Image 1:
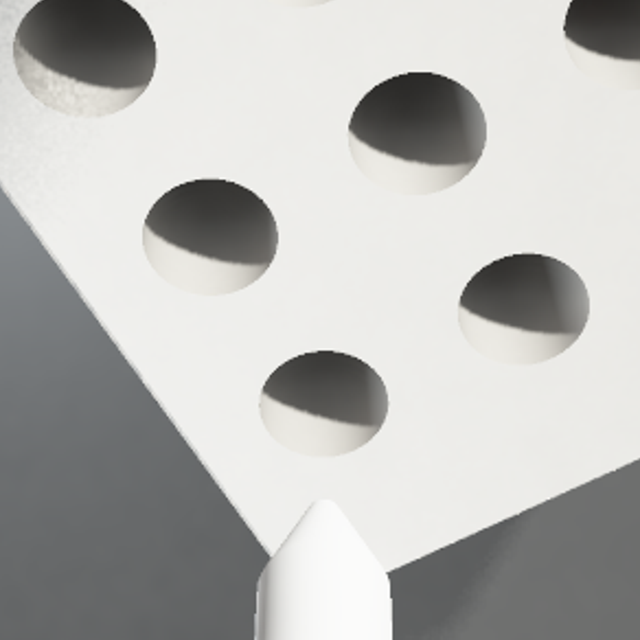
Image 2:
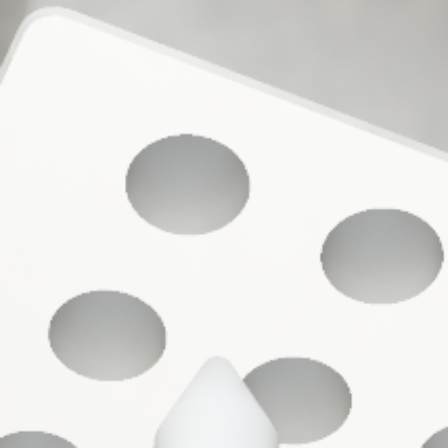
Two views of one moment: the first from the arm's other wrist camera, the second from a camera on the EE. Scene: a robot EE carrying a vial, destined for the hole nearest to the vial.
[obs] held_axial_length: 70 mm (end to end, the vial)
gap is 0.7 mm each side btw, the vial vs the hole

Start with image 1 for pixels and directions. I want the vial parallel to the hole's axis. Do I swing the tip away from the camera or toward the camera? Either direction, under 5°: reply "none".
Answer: none
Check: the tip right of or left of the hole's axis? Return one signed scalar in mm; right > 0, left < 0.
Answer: -0.4
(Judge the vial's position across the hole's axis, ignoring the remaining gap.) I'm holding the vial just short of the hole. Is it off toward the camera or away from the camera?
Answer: It's off toward the camera.
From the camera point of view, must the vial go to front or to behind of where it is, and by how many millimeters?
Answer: To behind, 3.8 mm
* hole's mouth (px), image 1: [323, 404]
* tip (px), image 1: [323, 511]
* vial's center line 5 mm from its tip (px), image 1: [323, 566]
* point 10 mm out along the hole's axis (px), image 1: [328, 493]
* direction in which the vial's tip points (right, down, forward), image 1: [0.00, -0.42, 0.91]
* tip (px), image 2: [217, 367]
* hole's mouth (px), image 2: [187, 185]
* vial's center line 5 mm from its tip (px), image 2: [216, 420]
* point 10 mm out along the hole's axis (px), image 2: [181, 273]
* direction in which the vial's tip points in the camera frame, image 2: [0.00, -0.42, 0.91]
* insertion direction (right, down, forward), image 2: [0.02, -0.44, 0.90]
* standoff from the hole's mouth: 16.4 mm
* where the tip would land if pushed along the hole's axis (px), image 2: [223, 214]
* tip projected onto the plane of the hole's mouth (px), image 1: [316, 361]
